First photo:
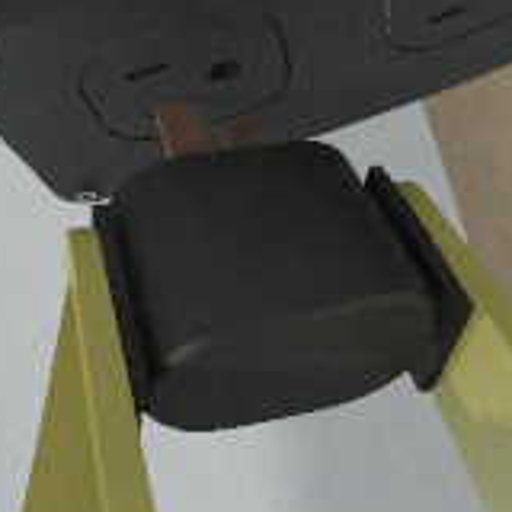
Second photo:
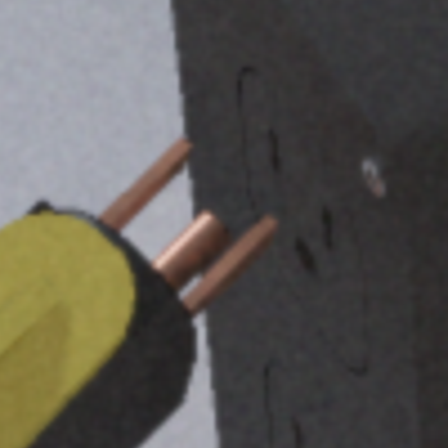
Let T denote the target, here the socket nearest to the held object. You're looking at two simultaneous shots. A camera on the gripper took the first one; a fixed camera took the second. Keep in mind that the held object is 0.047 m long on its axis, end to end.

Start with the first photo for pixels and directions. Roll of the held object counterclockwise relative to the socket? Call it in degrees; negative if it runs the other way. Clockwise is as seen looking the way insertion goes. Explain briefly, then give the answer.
Across its tip, its midline runs from (152, 141) to (250, 130)
Matched to the socket, that would run from (155, 156) to (249, 115)
So it's rolled about 23° clockwise
Answer: -23

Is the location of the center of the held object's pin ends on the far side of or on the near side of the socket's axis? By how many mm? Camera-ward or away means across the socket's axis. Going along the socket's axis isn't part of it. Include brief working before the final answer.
The first photo: tip at (202, 136), socket at (189, 82)
The second photo: tip at (223, 206), socket at (303, 222)
Let g be the gap along the axis, d the offset away from the first photo's camera, and s the offset to the right in the first photo
s ≈ 0.1 mm
In the first photo it looks 9.0 mm out along the axis: 0.84 g + 0.55 d = 9.0
In the second photo it looks -4.9 mm across the axis (down is positive): -0.83 d + 0.55 s = -4.9
Solving: g = 6.8 mm, d = 6.0 mm
Answer: 6.0 mm to the far side

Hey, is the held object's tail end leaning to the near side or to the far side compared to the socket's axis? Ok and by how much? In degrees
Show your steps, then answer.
If it were straight, the held object would be seen about 61° from end-on
It's seen about 41° from end-on
Its tail end leans 61 - 41 = 20° to the near side, so its tip points to the far side
Answer: 20° to the near side

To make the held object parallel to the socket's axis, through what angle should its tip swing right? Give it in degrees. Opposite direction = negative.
+6
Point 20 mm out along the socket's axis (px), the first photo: (214, 193)
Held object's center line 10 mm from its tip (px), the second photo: (162, 266)
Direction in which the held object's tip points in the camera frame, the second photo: [0.66, -0.69, 0.30]
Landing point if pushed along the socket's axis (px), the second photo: (279, 184)
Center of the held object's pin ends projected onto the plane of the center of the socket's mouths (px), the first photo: (194, 101)
